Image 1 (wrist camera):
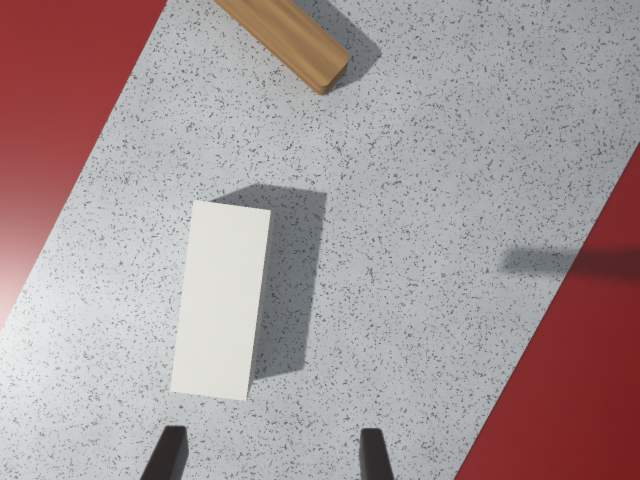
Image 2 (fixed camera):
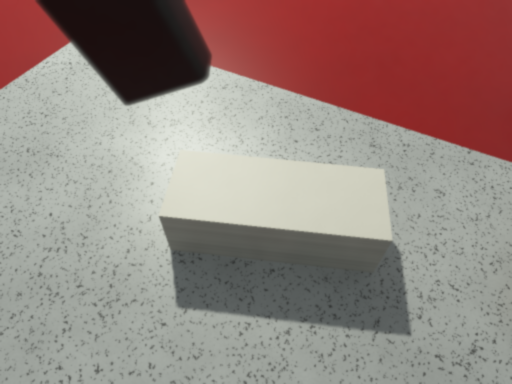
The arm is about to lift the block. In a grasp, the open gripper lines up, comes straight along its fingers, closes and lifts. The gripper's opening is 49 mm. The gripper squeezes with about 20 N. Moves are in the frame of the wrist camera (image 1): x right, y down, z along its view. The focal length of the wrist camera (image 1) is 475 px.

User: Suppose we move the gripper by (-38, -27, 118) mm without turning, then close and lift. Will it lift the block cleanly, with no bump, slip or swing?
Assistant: Yes

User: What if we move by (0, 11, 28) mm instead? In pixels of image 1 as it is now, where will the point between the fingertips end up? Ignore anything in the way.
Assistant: (281, 438)

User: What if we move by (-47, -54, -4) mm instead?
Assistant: (103, 254)

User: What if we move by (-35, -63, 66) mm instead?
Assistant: (207, 227)

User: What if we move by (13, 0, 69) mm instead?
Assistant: (320, 374)

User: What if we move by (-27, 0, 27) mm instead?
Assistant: (201, 408)
